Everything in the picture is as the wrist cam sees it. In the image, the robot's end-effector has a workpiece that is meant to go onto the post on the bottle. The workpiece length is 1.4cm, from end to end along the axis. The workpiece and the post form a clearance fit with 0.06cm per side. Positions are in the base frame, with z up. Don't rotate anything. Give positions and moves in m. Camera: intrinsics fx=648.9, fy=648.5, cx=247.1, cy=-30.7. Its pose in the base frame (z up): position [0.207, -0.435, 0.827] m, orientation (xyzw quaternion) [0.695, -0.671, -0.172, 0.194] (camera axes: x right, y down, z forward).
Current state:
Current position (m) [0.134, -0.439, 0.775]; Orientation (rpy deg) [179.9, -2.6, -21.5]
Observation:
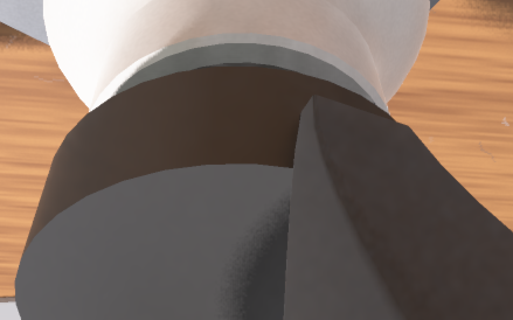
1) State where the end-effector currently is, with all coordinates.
[0.134, -0.439, 0.775]
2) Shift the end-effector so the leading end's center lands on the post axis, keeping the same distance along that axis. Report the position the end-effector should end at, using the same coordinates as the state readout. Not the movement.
[0.134, -0.439, 0.775]
